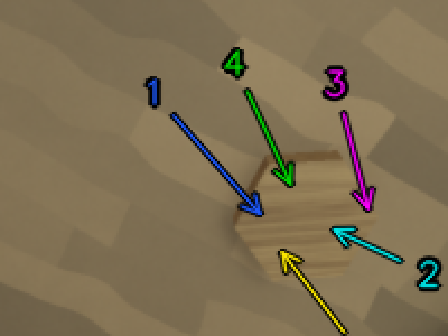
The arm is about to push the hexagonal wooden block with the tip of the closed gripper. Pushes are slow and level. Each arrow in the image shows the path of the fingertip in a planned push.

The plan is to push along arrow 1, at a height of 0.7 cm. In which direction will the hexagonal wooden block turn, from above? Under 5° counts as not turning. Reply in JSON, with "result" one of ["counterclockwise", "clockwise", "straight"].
{"result": "counterclockwise"}
